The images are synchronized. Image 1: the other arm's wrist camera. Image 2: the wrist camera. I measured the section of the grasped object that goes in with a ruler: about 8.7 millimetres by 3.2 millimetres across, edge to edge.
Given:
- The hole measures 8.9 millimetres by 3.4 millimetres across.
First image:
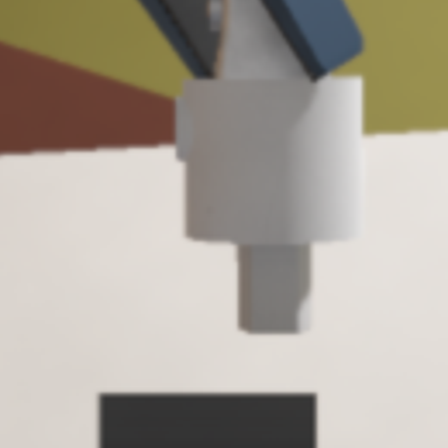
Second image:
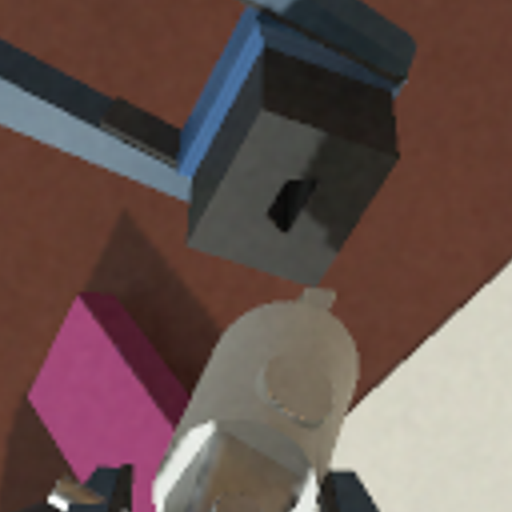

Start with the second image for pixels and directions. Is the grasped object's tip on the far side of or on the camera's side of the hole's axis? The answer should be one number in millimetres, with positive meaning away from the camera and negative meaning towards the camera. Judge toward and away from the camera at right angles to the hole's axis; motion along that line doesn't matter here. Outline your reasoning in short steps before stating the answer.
The second image: tip at (308, 308), hole at (289, 203)
The first image: tip at (274, 331), hole at (208, 395)
Let g be the gap along the axis, d the offset away from the second image's camera, and s the offset to the right in the second image
s ≈ 2.0 mm
In the second image it looks 11.9 mm out along the axis: 0.67 g + 0.75 d - 0.01 s = 11.9
In the first image it looks 7.2 mm out along the axis: 1.0 g - 0.02 d - 0.03 s = 7.2
Solving: g = 7.4 mm, d = 9.2 mm
=> 9.2
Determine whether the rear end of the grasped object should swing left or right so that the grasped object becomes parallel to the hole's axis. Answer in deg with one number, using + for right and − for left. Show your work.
Tip at (308, 308)
20 mm back along its center line: (260, 428)
If it were straight, that would be at (311, 452)
The difference has a component of 50.7 px left
At about 9.83 px/mm, that's 50.7 / 9.83 = 5.2 mm
Its rear end leans asin(5.2 / 20) = 15° that way, so its tip points right
=> 15
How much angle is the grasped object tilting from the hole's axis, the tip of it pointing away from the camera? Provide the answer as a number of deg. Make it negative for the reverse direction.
8
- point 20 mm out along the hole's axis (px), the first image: (208, 215)
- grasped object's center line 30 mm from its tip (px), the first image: (272, 71)
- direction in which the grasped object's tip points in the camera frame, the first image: [0.01, 1.00, 0.04]
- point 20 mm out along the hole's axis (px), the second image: (290, 334)
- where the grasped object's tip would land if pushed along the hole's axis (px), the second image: (307, 262)
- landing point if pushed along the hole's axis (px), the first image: (275, 397)
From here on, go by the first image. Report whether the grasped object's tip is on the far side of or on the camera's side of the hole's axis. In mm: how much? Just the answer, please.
far side, 5.9 mm
